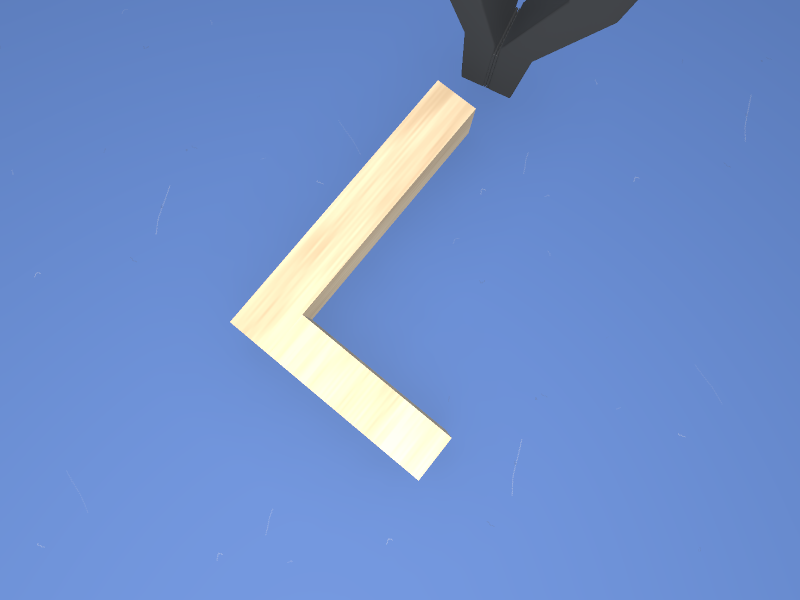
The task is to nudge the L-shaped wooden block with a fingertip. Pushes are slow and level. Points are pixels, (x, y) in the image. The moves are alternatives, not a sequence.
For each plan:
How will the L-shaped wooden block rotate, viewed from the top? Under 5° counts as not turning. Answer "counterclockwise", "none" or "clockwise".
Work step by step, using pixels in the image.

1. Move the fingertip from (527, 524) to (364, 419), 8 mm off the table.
Center of mass: (359, 281)
Looking along the push, its line passes 41 mm left of the center of mass.
Pushing on the left turns it clockwise.
Answer: clockwise

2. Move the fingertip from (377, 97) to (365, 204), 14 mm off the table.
Center of mass: (359, 281)
The line of the push goes through the center of mass.
The fingertip meets that side 56° from head-on, so it slides along it, and the force ends up left of the center of mass.
That turns it clockwise.
Answer: clockwise

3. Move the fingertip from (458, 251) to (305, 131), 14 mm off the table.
Center of mass: (359, 281)
Looking along the push, its line passes 30 mm right of the center of mass.
Pushing on the right turns it counterclockwise.
Answer: counterclockwise

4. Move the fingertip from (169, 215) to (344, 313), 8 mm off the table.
Center of mass: (359, 281)
Looking along the push, its line passes 13 mm right of the center of mass.
Pushing on the right turns it counterclockwise.
Answer: counterclockwise

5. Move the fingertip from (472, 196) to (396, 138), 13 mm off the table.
Center of mass: (359, 281)
Looking along the push, its line passes 49 mm right of the center of mass.
Pushing on the right turns it counterclockwise.
Answer: counterclockwise

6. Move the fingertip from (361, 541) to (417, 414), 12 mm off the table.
Center of mass: (359, 281)
Looking along the push, its line passes 38 mm right of the center of mass.
Pushing on the right turns it counterclockwise.
Answer: counterclockwise
